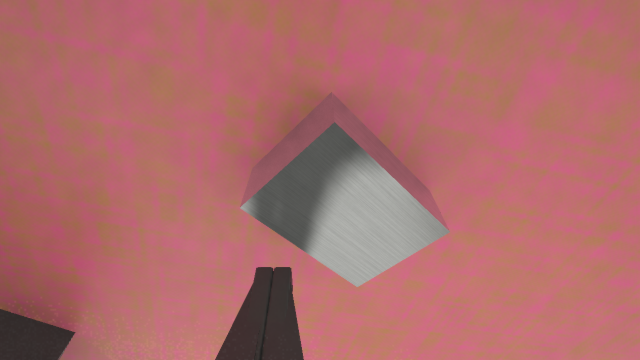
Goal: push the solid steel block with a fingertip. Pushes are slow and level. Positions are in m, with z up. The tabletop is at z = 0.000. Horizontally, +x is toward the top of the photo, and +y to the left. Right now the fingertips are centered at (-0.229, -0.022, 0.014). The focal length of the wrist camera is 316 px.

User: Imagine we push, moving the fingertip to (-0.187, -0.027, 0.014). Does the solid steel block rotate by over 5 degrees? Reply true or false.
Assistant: true
